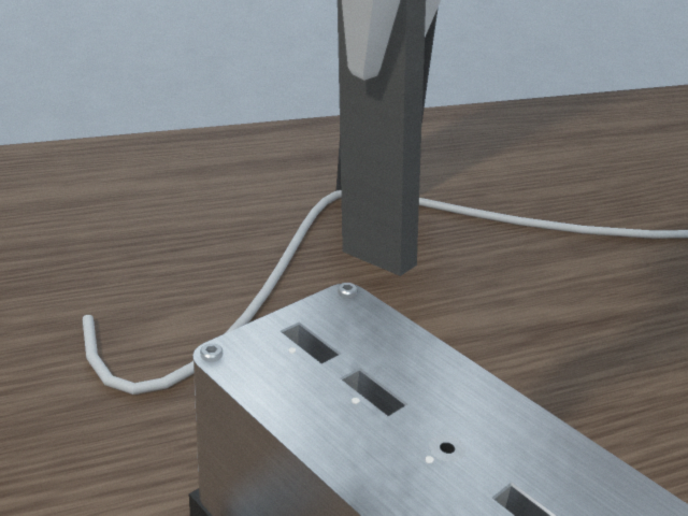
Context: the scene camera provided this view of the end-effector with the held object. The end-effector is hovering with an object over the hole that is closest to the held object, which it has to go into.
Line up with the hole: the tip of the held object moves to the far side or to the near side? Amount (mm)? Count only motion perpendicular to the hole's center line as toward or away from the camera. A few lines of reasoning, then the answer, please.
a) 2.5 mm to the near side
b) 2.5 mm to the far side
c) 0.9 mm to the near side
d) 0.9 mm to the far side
Tip at [379, 259], hole at [373, 391]
Gap along the axis ≈ 43.1 mm
Pushed straight in, it lands at [364, 396]
Its miss has a component of 6.3 px to the near side
Scale that way ≈ 2.52 px/mm
Offset = 6.3 / 2.52 = 2.5 mm
=> b
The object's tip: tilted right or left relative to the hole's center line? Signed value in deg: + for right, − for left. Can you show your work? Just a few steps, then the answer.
Tip at [379, 259]
30 mm back along its center line: [379, 139]
If it were straight, that would be at [391, 141]
The difference has a component of 12.2 px left
At about 4.61 px/mm, that's 12.2 / 4.61 = 2.6 mm
Its tail end leans asin(2.6 / 30) = 5° that way, so its tip points right
=> 5
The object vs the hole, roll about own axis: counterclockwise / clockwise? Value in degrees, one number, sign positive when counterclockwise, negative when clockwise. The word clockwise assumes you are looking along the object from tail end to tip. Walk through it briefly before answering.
Across its tip, its midline runs from [350, 247] to [408, 271]
Matched to the hole, that would run from [353, 246] to [406, 273]
So it's rolled about 6° counterclockwise
=> 6
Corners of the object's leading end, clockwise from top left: [342, 252], [359, 242], [416, 266], [400, 276]
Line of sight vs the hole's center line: 49°
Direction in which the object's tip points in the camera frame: [0.02, 0.86, 0.50]
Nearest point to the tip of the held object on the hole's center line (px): [389, 254]
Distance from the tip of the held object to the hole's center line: 3.4 mm
